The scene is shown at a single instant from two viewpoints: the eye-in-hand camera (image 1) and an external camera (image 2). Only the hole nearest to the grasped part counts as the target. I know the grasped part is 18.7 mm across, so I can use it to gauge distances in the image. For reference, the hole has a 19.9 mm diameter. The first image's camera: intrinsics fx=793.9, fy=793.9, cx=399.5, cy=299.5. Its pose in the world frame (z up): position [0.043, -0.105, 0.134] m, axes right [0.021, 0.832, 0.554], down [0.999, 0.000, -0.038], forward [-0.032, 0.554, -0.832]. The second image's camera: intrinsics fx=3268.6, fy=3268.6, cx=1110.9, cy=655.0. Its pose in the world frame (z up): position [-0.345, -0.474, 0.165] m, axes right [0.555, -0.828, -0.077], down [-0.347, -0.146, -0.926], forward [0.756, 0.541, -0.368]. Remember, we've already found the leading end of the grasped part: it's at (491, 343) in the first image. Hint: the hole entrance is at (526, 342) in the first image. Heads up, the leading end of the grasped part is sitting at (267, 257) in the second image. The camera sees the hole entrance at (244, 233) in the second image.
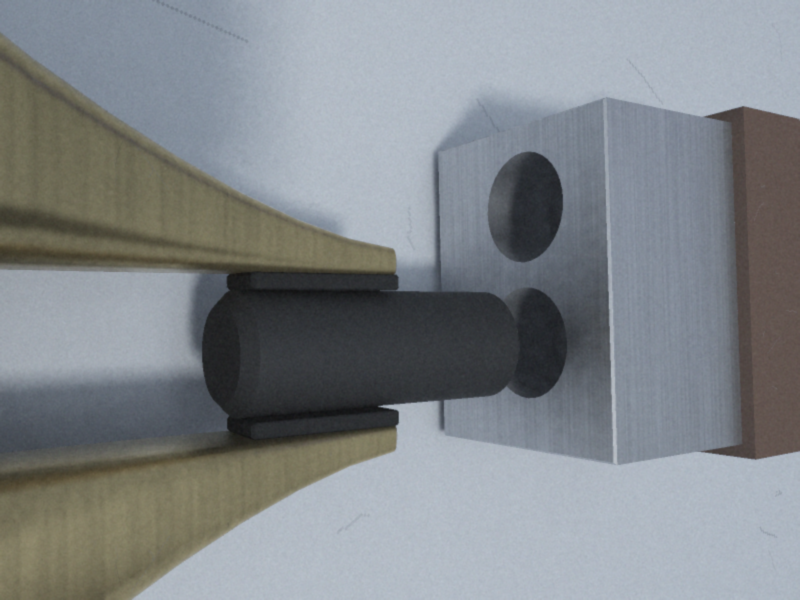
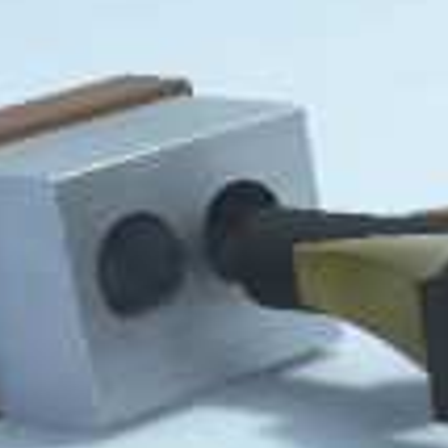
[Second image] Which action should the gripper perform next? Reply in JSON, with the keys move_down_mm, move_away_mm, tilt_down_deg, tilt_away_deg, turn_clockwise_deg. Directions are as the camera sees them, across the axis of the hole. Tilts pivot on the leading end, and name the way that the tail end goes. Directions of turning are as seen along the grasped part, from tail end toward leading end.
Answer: {"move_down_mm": -3.8, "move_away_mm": -1.4, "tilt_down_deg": 1, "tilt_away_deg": 0, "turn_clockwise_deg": 0}
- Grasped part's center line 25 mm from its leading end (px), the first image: (374, 348)
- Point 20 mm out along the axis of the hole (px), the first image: (436, 346)
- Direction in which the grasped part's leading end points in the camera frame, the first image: [0.82, 0.00, 0.57]
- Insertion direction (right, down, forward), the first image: [0.83, 0.00, 0.55]
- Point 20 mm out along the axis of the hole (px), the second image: (321, 242)
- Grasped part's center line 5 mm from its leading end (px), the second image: (285, 258)
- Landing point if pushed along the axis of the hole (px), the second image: (249, 255)
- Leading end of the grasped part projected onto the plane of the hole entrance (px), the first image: (511, 342)
